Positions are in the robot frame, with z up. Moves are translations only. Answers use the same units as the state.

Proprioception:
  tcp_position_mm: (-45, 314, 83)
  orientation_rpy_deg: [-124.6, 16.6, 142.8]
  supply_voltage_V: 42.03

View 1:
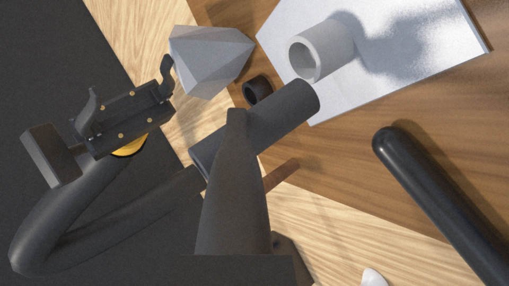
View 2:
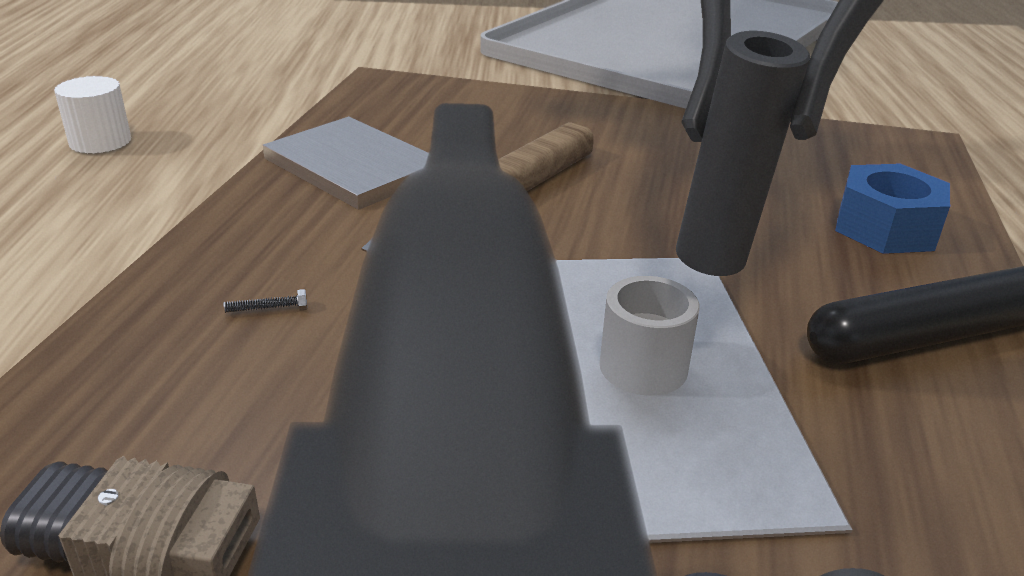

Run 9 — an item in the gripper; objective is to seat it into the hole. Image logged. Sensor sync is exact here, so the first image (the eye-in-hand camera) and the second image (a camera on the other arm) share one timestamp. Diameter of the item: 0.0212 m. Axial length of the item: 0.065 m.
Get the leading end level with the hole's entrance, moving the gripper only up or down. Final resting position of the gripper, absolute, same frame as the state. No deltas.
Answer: (-45, 314, 70)
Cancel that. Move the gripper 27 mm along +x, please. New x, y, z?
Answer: (-18, 314, 83)
